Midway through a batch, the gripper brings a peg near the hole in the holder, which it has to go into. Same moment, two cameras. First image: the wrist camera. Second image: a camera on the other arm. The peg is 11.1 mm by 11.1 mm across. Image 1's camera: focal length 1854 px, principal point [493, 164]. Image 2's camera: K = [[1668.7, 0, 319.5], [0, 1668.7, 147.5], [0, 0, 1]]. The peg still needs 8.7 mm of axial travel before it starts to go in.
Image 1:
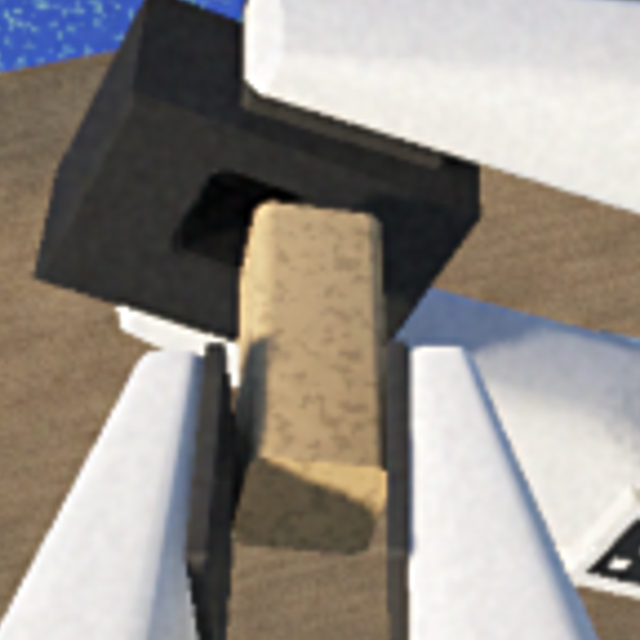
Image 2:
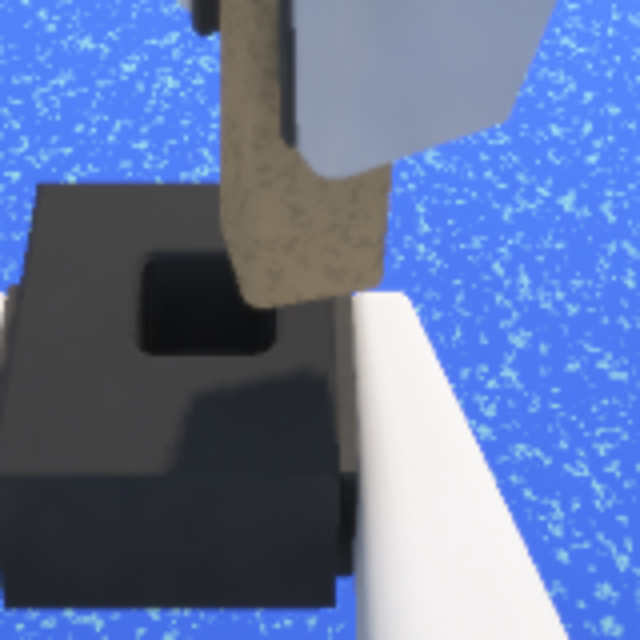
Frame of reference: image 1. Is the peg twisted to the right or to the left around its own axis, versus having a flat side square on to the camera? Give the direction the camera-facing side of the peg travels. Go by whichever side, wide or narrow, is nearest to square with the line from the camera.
Right
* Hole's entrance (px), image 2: [206, 300]
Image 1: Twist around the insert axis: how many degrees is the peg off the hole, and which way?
14°, counterclockwise
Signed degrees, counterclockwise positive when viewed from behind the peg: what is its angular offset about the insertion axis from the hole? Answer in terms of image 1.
+14
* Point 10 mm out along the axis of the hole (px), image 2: [203, 210]
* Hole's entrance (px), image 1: [250, 230]
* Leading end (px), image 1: [310, 253]
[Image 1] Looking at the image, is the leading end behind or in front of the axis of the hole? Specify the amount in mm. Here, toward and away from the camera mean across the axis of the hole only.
In front, 6.1 mm
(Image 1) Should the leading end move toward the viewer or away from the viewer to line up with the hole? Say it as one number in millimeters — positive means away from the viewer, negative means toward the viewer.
6.1
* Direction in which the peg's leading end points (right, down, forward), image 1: [-0.07, -0.67, 0.74]
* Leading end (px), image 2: [300, 249]
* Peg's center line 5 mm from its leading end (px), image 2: [302, 202]
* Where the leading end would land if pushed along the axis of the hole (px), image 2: [299, 326]
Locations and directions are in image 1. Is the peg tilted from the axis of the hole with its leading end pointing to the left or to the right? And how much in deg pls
Left, 2°
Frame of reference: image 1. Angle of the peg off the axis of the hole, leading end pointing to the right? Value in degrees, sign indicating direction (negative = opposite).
-2
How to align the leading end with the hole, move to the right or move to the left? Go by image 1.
Left
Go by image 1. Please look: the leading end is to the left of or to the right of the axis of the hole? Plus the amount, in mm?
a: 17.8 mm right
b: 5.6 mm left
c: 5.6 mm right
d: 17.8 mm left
c
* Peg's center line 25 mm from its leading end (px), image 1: [310, 475]
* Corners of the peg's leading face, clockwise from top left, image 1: [258, 200], [383, 216], [359, 303], [238, 289]
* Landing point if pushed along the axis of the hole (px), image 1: [314, 187]
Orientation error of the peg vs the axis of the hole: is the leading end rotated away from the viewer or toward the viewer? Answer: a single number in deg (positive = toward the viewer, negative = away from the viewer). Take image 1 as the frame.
0
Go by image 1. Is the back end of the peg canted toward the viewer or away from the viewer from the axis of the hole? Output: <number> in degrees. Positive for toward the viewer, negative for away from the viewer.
0
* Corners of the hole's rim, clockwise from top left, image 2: [141, 253], [276, 253], [275, 350], [132, 351]
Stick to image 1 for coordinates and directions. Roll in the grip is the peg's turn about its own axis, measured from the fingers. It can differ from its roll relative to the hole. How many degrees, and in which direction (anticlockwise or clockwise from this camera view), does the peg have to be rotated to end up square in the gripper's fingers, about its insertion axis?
13°, anticlockwise
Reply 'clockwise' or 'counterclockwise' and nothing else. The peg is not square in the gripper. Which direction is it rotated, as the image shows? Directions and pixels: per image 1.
clockwise
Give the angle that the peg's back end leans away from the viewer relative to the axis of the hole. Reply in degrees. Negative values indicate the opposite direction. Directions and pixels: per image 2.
-2
